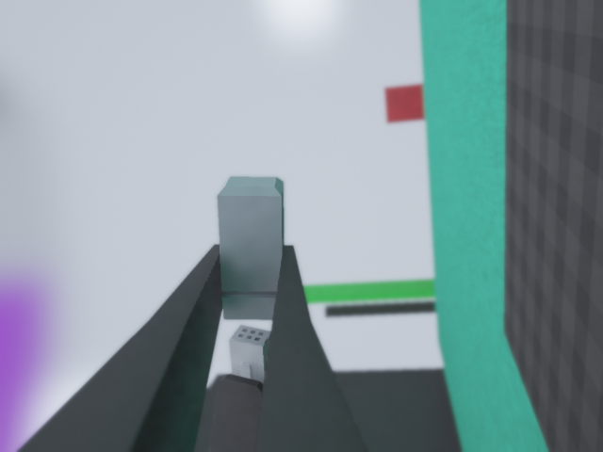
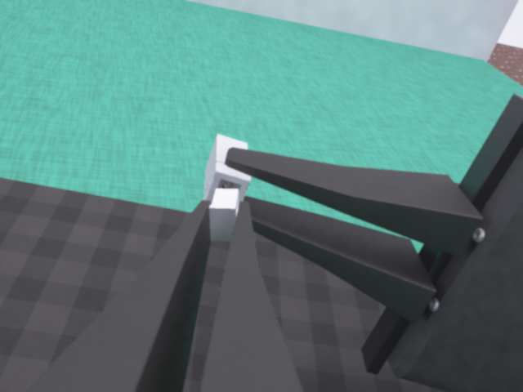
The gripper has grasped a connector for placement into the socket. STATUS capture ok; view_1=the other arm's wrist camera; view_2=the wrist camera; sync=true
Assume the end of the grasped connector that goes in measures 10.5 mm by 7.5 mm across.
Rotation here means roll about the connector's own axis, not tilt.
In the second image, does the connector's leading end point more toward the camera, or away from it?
away
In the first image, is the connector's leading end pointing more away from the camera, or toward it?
toward
